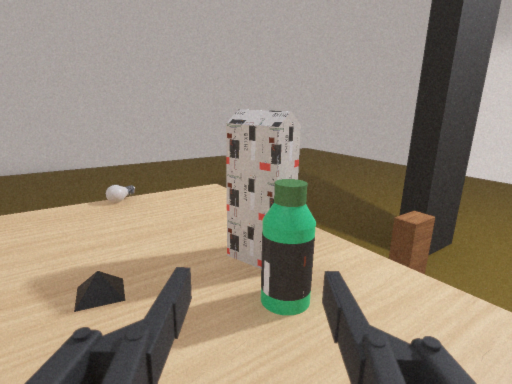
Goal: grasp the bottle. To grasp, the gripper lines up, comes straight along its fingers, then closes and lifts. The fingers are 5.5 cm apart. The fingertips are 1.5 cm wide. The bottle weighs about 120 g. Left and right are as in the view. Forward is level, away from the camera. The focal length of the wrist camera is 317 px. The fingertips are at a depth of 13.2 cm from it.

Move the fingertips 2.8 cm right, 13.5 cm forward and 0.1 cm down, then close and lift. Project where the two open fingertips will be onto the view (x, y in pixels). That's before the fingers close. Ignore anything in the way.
(257, 194) and (323, 196)

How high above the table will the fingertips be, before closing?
10.8 cm

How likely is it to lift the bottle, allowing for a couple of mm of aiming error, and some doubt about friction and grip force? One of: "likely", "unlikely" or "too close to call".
unlikely
